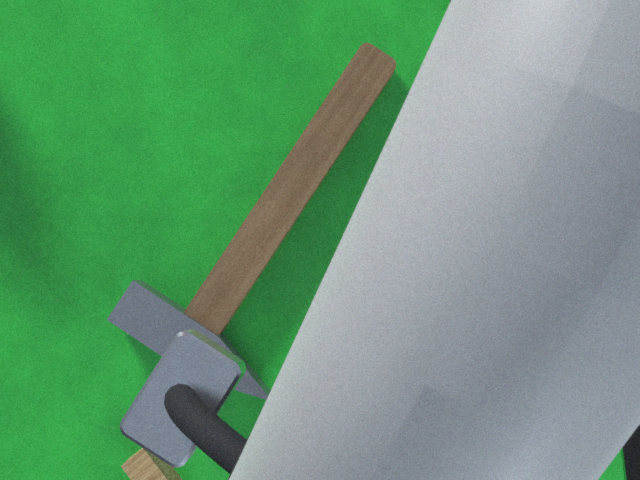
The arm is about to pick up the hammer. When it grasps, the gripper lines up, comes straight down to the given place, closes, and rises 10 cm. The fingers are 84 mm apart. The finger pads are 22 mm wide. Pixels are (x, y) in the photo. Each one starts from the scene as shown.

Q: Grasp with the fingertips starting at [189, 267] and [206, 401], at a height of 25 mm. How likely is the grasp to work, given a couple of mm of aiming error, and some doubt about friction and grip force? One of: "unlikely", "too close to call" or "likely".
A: too close to call

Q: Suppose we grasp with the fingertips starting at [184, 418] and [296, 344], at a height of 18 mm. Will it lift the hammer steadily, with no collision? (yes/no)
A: no
